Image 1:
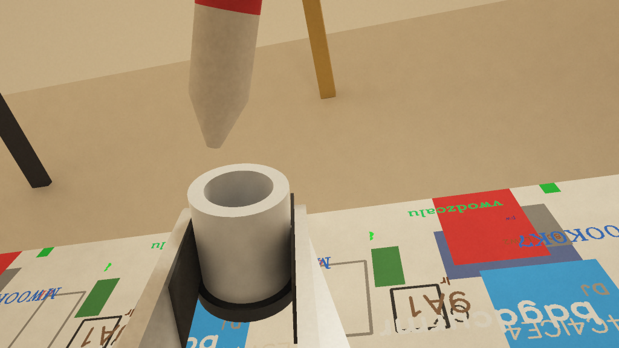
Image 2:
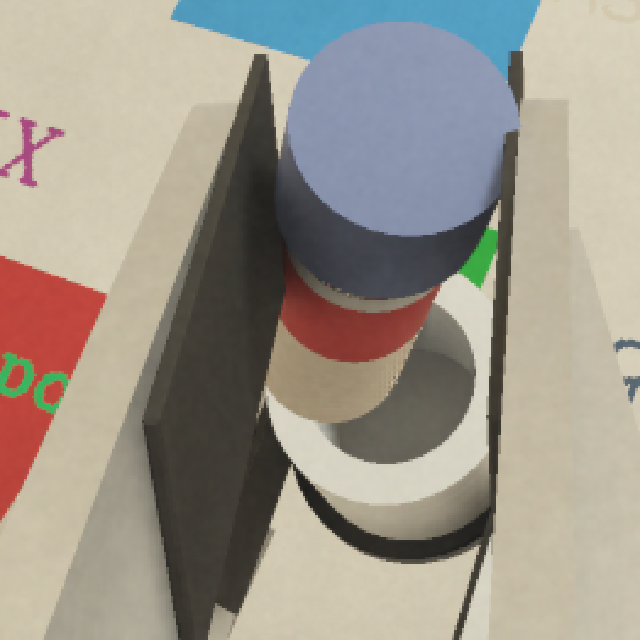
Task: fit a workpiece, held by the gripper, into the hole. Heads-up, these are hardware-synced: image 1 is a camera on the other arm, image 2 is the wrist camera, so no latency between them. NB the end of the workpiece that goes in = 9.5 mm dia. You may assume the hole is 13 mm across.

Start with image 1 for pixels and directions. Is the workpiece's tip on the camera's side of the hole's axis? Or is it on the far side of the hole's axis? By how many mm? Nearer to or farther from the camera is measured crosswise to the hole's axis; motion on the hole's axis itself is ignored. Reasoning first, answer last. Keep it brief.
Image 1: tip at [213, 146], hole at [238, 187]
Image 2: tip at [318, 388], hole at [390, 376]
Let g be the gap along the axis, d the offset away from image 1's camera, and s the offset to the right in image 1
s ≈ -3.5 mm
In image 1 it looks 7.3 mm out along the axis: 0.85 g + 0.52 d + 0.01 s = 7.3
In image 2 it looks 1.6 mm out along the axis: 0.23 g + 0.81 d - 0.54 s = 1.6
Solving: g = 10.7 mm, d = -3.4 mm
So: 3.4 mm to the camera's side
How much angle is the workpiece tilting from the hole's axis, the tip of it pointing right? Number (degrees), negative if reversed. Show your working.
Tip at [213, 146]
20 mm back along its center line: [226, 19]
If it were straight, that would be at [196, 19]
The difference has a component of 30.4 px right
At about 6.99 px/mm, that's 30.4 / 6.99 = 4.3 mm
Its tail end leans asin(4.3 / 20) = 12° that way, so its tip points left
So: -12
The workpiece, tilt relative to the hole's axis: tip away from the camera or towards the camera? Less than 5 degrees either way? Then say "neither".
Towards
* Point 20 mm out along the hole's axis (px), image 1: [227, 83]
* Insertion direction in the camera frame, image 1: [0.01, 0.86, 0.51]
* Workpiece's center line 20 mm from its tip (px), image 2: [350, 291]
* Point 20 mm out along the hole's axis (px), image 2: [359, 311]
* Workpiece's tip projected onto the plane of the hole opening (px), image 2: [338, 418]
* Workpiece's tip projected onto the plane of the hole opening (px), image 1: [220, 199]
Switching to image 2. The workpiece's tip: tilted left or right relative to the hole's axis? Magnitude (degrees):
13 degrees left
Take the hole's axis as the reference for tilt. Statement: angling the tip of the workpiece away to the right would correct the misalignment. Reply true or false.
true
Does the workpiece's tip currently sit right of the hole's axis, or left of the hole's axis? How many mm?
3.8 mm left
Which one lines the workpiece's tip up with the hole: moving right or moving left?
Right
